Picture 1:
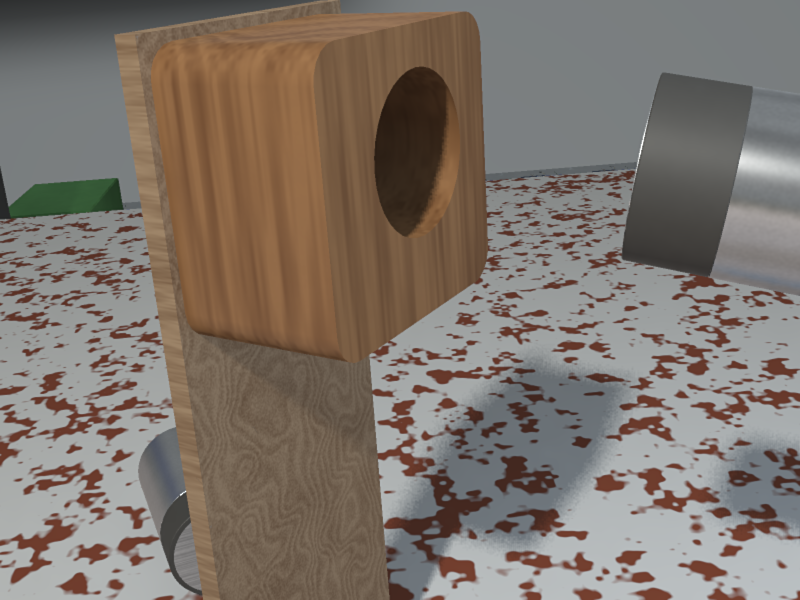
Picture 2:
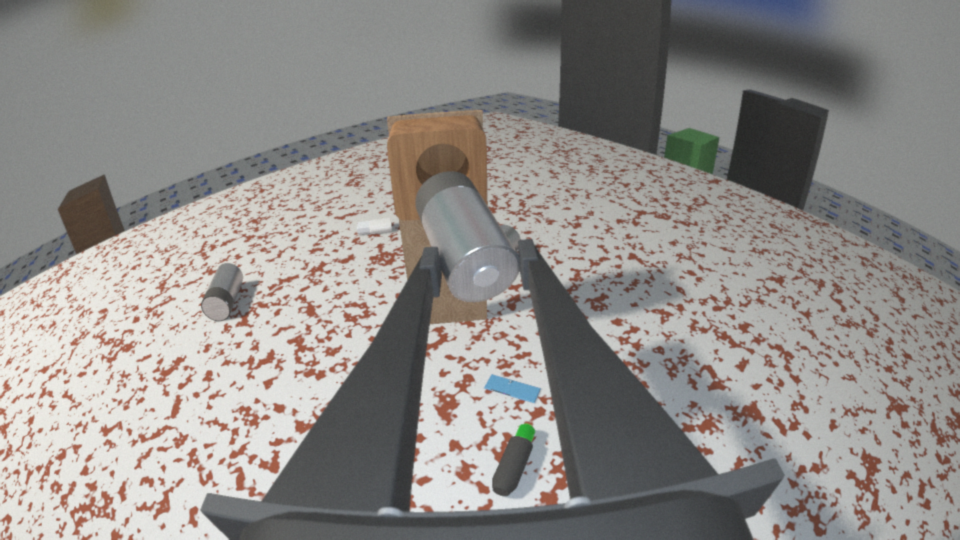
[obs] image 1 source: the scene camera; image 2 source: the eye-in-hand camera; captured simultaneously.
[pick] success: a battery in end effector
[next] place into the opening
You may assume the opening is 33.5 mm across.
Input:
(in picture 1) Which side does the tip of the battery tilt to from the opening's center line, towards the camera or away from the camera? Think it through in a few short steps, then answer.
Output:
If it were straight, the battery would be seen about 72° from end-on
It's seen about 87° from end-on
Its back end leans 87 - 72 = 15° away from the camera, so its tip points towards the camera
Final answer: Towards

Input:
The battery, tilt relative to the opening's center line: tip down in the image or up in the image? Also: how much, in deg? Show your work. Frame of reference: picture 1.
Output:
Tip at [640, 167]
20 mm back along its center line: [758, 188]
If it were straight, that would be at [758, 174]
The difference has a component of 14.2 px down in the image
At about 6.03 px/mm, that's 14.2 / 6.03 = 2.4 mm
Its back end leans asin(2.4 / 20) = 7° that way, so its tip points up in the image
Final answer: Up, 7 deg
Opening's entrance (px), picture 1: [420, 153]
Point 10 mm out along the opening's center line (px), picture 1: [465, 156]
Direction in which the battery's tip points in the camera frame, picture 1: [-0.95, -0.21, 0.24]
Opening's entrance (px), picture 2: [442, 169]
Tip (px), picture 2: [445, 198]
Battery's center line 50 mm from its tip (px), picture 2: [477, 258]
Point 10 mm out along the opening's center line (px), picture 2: [443, 174]
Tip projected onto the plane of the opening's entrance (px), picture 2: [442, 169]
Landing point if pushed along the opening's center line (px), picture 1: [420, 153]
